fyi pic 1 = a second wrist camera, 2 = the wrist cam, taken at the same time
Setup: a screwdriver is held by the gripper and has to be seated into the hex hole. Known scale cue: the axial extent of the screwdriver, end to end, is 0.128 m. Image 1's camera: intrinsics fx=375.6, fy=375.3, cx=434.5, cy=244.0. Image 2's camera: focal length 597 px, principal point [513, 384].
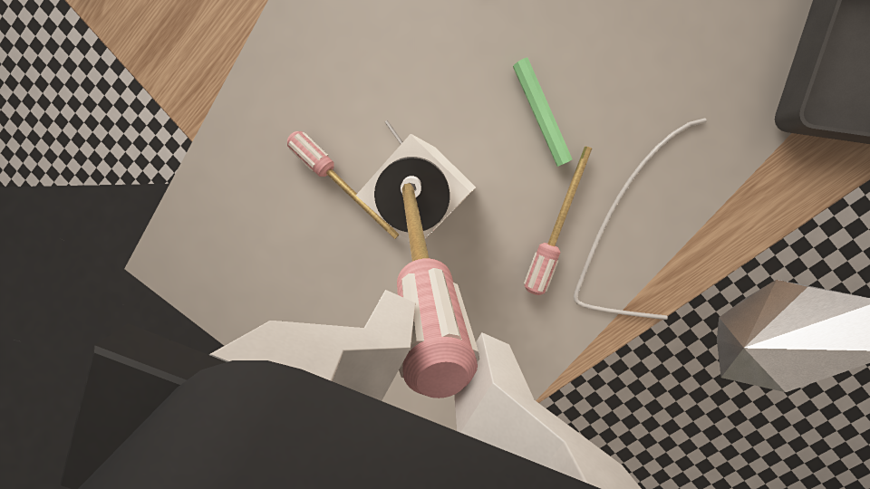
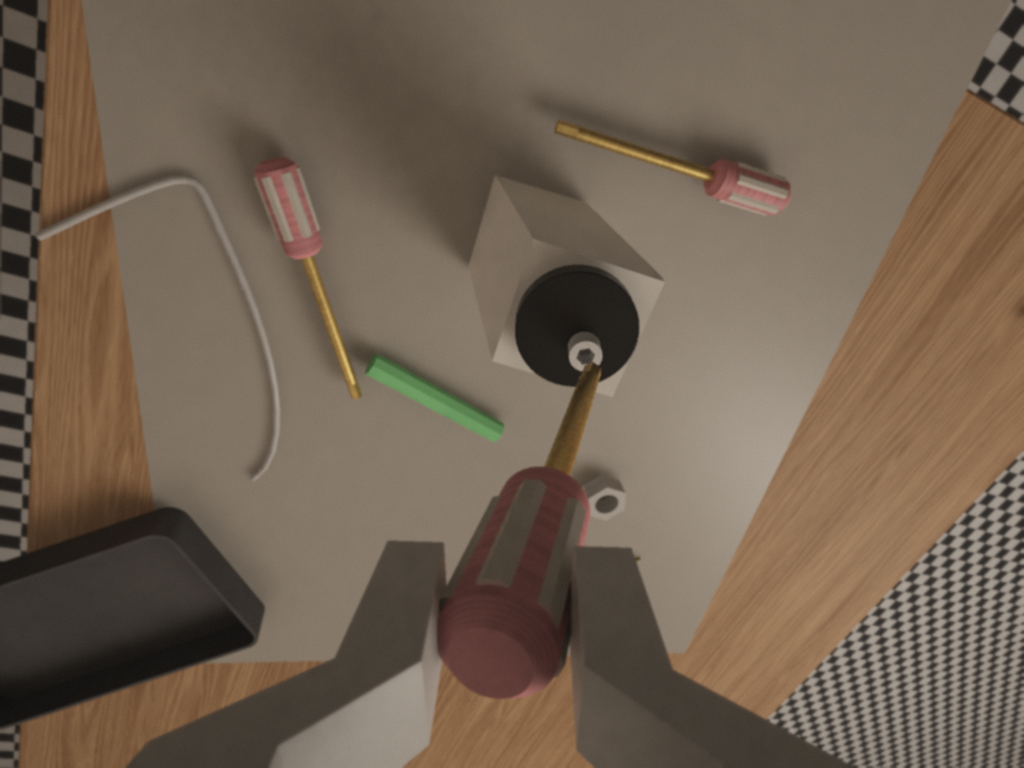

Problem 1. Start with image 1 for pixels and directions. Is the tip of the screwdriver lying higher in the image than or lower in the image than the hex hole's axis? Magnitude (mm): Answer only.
1.5 mm higher
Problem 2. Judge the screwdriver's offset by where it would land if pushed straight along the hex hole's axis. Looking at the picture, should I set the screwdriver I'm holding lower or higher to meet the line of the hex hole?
lower
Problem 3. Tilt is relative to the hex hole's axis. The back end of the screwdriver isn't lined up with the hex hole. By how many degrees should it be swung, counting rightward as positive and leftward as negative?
-7°
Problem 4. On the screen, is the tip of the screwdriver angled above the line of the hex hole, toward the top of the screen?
Yes
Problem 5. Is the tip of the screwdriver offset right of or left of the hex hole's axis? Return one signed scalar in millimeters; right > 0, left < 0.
-1.1
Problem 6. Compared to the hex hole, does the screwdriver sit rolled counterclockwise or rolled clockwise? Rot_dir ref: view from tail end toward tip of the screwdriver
counterclockwise
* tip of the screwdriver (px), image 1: [407, 188]
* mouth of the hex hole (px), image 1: [410, 188]
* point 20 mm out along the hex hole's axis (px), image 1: [408, 194]
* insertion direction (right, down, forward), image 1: [0.00, -0.31, 0.95]
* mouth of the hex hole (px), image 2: [585, 356]
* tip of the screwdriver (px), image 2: [592, 370]
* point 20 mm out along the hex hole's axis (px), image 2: [590, 383]
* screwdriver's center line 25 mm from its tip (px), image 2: [583, 397]
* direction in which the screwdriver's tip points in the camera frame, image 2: [0.23, -0.34, 0.91]
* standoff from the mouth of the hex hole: 8.8 mm
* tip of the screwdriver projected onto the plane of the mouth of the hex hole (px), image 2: [590, 359]
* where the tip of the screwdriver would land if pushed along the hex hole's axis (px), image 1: [408, 185]
